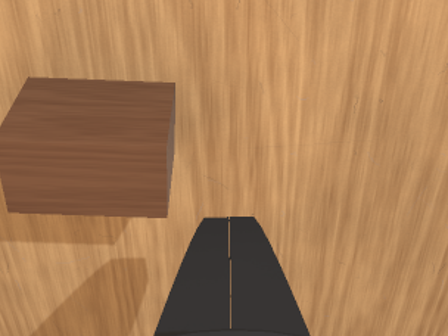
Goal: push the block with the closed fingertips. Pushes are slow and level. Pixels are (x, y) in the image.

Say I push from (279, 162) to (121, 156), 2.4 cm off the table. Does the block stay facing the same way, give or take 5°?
Yes.

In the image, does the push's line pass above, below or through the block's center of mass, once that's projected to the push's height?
Through it

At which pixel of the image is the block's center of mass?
(95, 145)
